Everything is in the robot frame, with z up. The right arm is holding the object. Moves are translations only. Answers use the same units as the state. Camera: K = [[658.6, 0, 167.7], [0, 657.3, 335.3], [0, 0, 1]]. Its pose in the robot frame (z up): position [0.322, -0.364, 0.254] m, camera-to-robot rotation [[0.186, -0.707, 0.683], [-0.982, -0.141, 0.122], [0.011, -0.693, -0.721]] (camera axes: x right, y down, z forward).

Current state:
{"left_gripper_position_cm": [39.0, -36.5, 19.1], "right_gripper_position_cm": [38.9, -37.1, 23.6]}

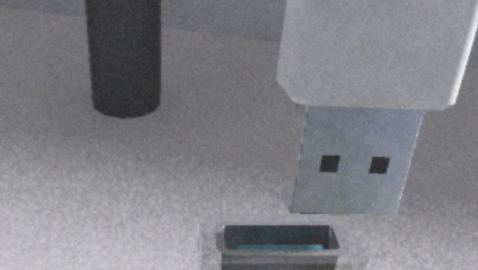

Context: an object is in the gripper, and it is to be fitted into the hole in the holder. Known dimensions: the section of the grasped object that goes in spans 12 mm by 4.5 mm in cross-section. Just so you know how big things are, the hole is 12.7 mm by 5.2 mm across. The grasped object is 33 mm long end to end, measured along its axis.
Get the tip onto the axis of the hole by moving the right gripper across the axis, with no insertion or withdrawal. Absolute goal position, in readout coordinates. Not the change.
[38.7, -36.5, 23.6]
